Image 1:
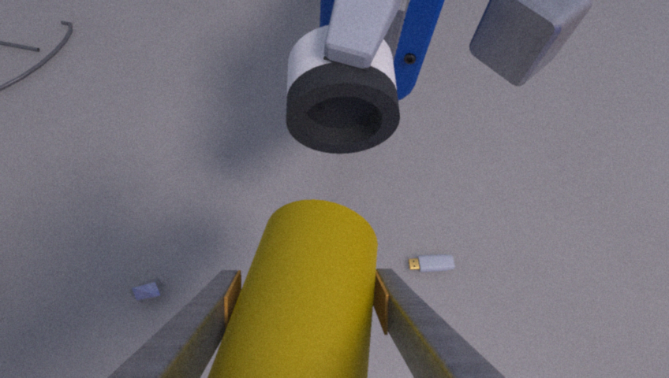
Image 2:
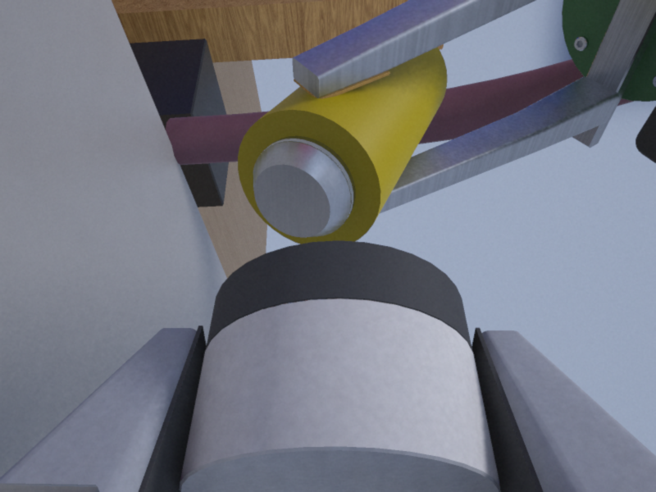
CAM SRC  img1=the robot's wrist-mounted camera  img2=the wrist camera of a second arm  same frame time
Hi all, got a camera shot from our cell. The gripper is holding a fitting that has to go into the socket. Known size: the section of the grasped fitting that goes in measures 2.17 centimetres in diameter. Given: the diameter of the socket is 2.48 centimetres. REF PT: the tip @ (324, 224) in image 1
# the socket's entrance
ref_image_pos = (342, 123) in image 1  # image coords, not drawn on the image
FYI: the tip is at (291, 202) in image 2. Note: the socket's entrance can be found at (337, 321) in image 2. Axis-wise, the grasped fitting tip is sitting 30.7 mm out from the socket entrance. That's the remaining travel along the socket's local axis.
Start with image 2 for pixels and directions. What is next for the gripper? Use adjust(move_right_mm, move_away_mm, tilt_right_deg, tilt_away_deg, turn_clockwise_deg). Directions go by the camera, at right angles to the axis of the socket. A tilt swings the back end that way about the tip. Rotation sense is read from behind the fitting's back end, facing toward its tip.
adjust(8.6, -6.3, -22, -10, 0)
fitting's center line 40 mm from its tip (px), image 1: (295, 352)
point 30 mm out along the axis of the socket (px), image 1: (347, 209)
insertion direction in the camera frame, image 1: [-0.03, -0.89, 0.46]
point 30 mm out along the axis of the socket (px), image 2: (337, 182)
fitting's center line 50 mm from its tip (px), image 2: (369, 109)
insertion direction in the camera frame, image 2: [-0.02, 0.76, -0.65]
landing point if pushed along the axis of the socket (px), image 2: (279, 340)
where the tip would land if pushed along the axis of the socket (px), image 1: (323, 139)
